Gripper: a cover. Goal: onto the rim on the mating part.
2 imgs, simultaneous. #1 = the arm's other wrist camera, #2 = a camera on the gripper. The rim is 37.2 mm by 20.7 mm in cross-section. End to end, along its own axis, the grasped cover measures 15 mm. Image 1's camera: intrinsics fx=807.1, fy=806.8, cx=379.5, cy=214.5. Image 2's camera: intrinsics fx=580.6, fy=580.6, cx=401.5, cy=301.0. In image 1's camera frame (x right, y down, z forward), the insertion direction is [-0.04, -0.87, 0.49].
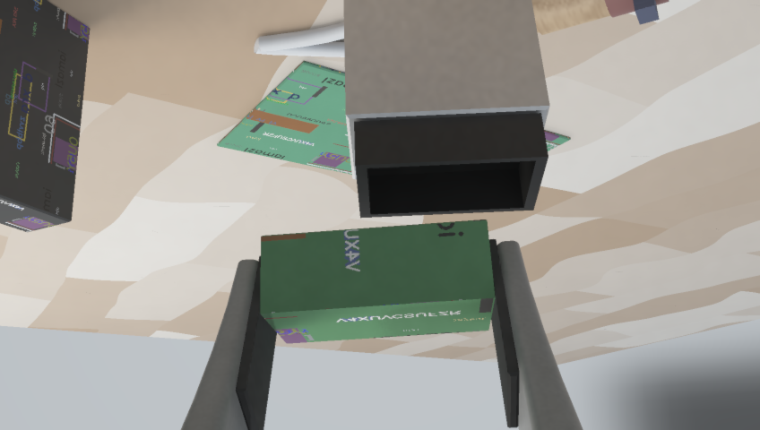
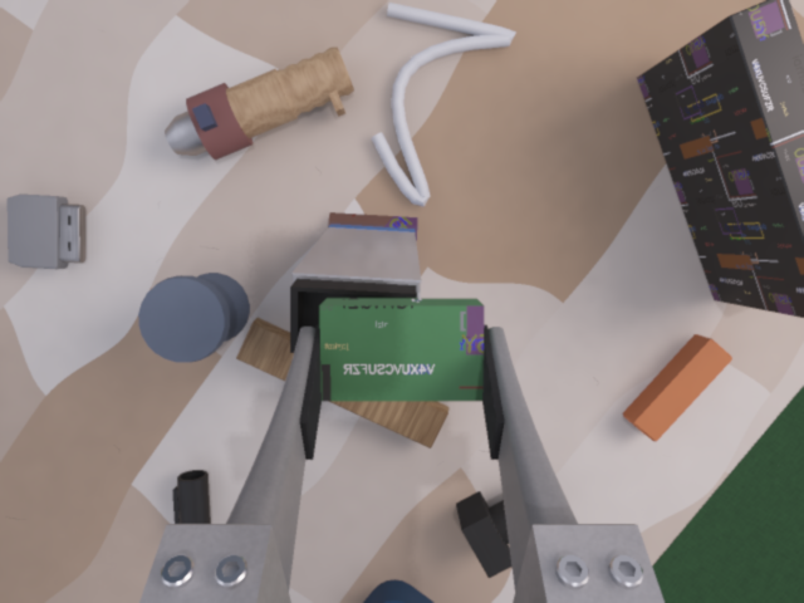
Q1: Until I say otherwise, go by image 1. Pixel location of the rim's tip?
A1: (449, 189)
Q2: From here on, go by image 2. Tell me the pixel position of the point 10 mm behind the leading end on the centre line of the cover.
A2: (401, 349)
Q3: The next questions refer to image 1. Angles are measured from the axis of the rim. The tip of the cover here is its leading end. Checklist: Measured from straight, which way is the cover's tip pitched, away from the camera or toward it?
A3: The tip is pitched 8° toward the camera.
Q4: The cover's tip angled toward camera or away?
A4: toward
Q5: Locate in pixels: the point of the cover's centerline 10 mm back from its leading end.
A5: (381, 298)
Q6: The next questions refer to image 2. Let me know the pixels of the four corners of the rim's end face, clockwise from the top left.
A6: (290, 286), (416, 293), (412, 359), (289, 352)
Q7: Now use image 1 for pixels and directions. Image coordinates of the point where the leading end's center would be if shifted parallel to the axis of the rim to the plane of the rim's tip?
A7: (376, 191)
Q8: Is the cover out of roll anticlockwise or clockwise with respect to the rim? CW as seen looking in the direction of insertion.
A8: Anticlockwise
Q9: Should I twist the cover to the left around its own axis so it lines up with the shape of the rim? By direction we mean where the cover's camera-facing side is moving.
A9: No
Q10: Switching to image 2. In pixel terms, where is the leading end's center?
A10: (402, 342)
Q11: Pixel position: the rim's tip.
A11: (352, 323)
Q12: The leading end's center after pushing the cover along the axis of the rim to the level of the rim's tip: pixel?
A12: (402, 327)
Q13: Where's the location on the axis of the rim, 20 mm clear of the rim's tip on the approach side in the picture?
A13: (346, 347)
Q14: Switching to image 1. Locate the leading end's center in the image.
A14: (378, 248)
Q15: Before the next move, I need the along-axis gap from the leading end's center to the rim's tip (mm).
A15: 13.0 mm
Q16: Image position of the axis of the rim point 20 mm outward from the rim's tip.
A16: (457, 278)
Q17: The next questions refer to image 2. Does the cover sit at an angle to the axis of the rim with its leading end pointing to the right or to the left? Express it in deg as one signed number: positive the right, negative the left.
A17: 1
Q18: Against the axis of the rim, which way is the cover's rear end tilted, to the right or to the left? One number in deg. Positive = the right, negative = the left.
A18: -1
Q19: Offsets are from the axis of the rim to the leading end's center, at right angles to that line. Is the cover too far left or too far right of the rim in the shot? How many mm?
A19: Right, 14.8 mm
